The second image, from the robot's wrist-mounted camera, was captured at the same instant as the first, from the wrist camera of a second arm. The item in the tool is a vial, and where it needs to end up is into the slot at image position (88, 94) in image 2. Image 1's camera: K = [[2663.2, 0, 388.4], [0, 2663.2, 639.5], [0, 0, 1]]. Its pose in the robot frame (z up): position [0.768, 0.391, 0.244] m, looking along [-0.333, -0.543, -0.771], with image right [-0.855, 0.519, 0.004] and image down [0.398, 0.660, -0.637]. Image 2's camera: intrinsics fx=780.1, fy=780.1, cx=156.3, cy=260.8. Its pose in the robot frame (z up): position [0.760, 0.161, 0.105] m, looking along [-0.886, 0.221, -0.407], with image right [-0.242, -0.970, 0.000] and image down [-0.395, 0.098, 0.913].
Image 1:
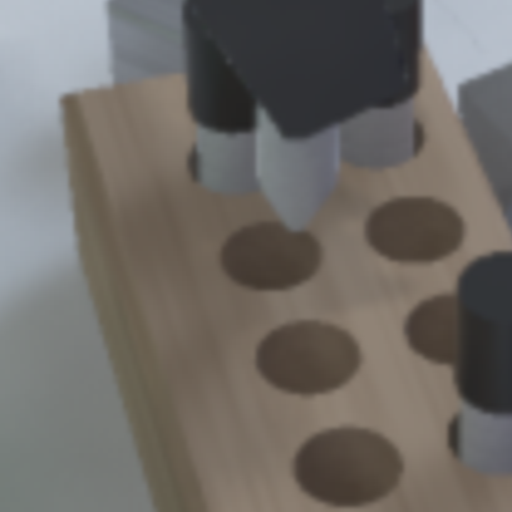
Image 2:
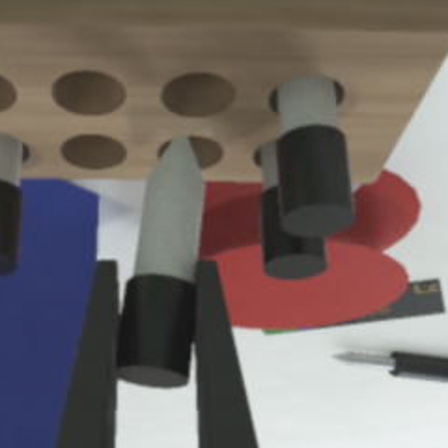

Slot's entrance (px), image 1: (308, 357)
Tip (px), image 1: (296, 224)
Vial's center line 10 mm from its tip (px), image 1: (297, 165)
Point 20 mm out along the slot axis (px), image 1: (304, 226)
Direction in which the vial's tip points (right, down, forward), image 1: [-0.05, 0.54, 0.84]
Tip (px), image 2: (181, 138)
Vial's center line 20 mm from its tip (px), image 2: (167, 249)
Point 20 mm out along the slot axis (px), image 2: (84, 202)
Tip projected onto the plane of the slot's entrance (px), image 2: (181, 105)
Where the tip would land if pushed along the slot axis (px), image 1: (297, 266)

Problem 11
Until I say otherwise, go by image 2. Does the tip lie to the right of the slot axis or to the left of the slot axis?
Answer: Right

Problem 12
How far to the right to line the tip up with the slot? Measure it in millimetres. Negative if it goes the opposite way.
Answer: -15

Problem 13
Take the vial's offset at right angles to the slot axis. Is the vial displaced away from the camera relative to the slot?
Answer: Yes

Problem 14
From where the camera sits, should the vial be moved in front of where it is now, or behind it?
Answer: in front

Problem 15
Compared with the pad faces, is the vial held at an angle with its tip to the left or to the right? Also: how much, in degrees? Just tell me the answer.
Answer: 7.1° right

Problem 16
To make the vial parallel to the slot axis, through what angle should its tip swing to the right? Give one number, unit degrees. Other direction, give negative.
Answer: -7.0

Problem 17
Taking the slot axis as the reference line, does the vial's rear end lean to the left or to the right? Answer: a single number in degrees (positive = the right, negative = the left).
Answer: -7.0

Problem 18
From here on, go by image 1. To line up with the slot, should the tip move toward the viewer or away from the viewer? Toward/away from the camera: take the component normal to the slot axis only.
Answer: Toward

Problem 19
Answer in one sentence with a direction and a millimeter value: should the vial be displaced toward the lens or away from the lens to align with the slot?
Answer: It should be displaced 15 mm toward the lens.
